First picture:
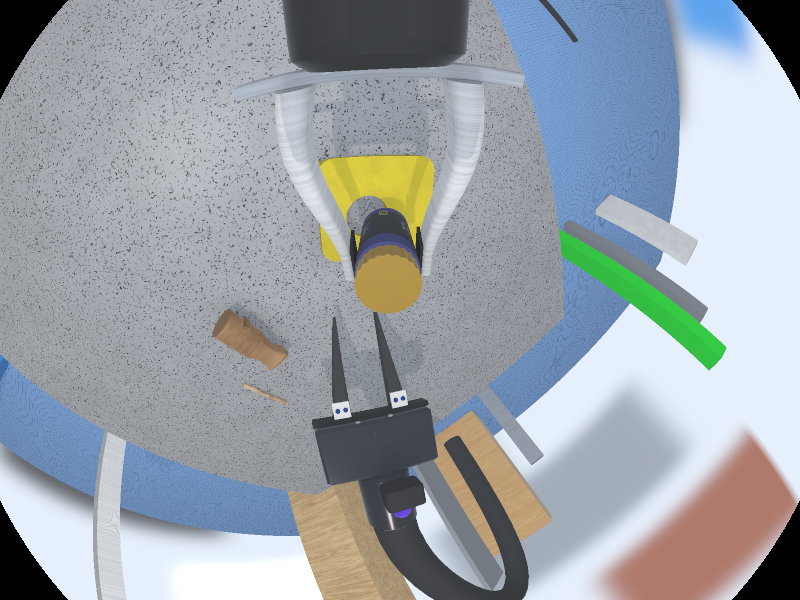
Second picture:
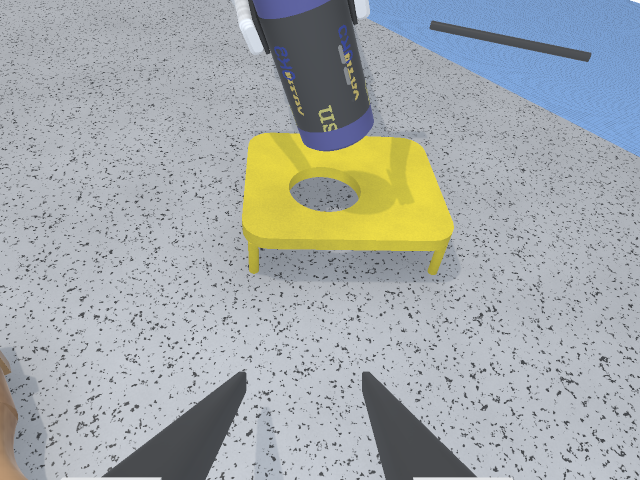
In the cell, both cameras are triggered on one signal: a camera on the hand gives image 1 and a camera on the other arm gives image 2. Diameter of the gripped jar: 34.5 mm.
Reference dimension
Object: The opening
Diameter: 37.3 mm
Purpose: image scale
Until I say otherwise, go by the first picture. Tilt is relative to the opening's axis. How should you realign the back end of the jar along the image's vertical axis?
Tilt it down
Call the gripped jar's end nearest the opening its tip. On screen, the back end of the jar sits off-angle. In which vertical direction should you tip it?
Down
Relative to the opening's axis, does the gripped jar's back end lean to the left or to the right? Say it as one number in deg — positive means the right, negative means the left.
-20.2
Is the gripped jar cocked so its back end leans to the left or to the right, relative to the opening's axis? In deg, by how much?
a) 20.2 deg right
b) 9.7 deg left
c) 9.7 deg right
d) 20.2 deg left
d
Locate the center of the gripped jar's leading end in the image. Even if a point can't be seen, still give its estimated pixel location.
(385, 229)
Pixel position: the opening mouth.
(367, 216)
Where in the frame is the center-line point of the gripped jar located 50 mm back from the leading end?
(386, 255)
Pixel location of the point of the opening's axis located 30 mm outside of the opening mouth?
(379, 228)
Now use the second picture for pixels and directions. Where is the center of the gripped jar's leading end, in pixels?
(338, 132)
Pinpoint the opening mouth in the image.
(325, 188)
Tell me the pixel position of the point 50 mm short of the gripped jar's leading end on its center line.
(307, 23)
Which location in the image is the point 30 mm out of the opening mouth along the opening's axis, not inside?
(330, 137)
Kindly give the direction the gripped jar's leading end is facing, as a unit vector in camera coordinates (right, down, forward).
[0.27, 0.71, 0.65]
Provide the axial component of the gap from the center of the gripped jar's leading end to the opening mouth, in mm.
33 mm
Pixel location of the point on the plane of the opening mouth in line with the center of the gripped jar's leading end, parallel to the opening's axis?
(331, 188)
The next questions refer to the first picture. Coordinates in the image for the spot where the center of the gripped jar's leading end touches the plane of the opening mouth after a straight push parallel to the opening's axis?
(371, 216)
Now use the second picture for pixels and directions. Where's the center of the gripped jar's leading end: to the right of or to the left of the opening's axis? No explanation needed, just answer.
right
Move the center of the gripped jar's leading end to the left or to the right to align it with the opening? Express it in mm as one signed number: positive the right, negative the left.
-3
